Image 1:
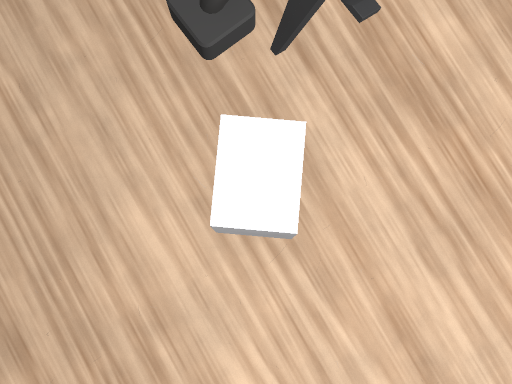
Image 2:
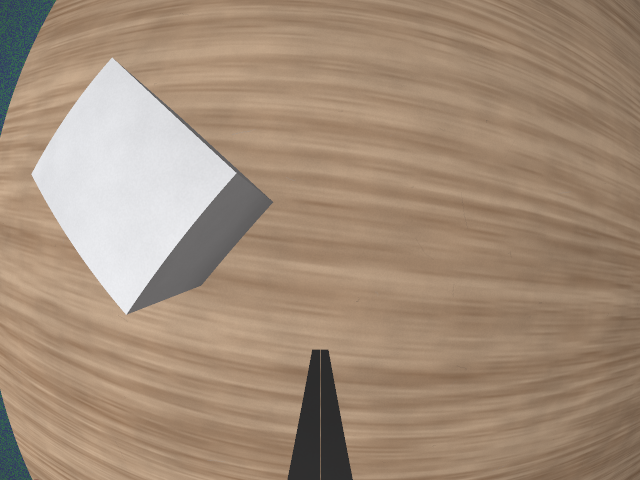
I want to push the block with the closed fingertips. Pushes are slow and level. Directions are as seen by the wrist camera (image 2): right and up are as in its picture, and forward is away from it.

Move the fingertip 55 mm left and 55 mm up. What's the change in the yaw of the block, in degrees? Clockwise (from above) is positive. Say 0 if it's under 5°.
0

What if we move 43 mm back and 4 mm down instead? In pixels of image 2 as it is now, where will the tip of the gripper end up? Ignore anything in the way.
(320, 413)
